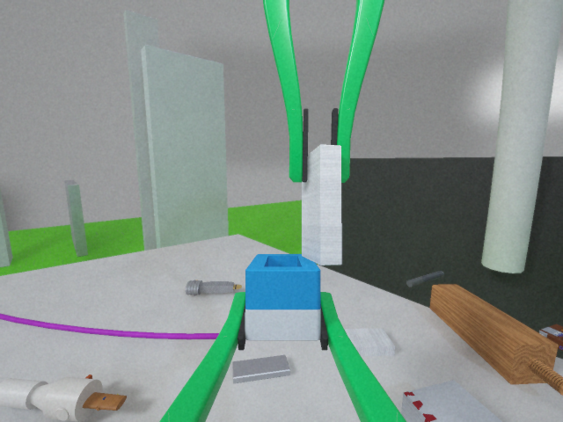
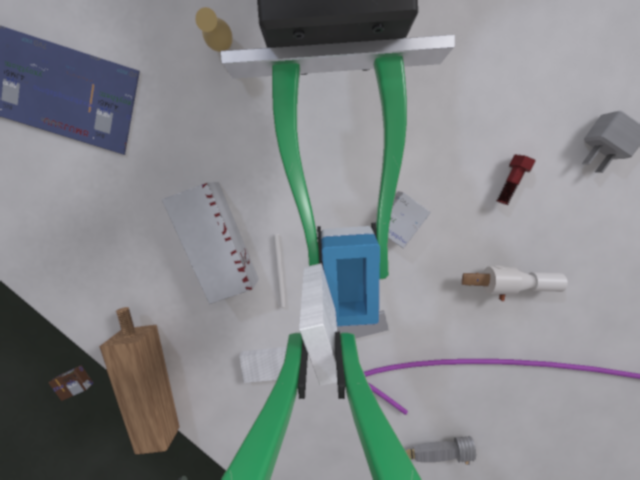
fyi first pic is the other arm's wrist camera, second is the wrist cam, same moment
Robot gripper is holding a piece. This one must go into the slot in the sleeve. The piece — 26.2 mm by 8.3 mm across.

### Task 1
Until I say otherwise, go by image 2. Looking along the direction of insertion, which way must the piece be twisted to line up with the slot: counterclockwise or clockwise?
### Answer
clockwise

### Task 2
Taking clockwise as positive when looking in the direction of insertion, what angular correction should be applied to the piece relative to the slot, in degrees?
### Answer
11.3°

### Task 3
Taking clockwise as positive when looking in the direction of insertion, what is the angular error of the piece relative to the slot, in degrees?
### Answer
-11.3°

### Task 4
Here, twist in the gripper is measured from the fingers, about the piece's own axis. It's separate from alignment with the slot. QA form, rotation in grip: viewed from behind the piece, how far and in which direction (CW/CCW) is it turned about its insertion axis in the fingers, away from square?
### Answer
14.9° CCW

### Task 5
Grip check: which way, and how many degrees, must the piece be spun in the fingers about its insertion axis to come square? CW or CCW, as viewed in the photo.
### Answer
CW 14.9°

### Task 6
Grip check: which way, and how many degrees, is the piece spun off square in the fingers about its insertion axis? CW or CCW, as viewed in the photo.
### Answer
CCW 14.9°

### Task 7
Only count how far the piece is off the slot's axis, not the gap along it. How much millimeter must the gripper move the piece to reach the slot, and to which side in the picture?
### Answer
15 mm to the right

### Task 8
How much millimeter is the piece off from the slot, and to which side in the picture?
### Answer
15 mm to the left

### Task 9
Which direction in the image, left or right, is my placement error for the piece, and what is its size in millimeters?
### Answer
Left, 15 mm
